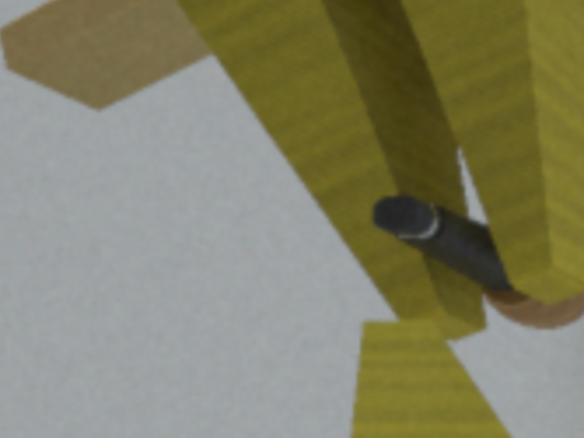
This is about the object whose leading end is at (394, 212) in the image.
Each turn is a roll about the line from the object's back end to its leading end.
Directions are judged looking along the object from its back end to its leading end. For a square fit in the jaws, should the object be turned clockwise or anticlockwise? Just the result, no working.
Clockwise
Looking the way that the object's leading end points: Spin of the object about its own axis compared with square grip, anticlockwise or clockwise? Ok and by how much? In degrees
Anticlockwise, 18 degrees
